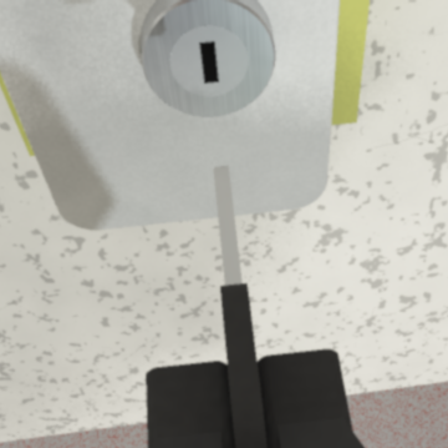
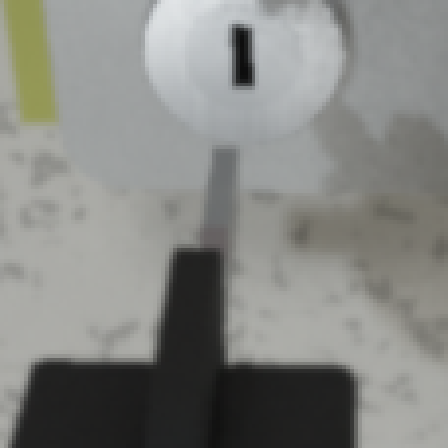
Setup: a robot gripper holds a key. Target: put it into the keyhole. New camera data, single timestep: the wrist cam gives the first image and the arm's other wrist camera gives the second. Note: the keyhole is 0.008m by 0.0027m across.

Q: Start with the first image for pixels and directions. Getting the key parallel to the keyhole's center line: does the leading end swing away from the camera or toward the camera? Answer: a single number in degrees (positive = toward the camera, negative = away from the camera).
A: 0
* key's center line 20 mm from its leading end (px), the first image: [232, 271]
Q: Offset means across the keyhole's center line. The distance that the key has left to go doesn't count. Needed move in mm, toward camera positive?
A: 1.5 mm
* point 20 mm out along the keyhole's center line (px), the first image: [218, 142]
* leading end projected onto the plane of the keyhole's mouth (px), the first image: [210, 70]
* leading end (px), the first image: [221, 171]
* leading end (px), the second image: [228, 158]
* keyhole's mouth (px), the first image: [209, 62]
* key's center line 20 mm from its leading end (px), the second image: [213, 277]
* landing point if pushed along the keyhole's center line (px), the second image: [242, 44]
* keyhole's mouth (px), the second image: [242, 56]
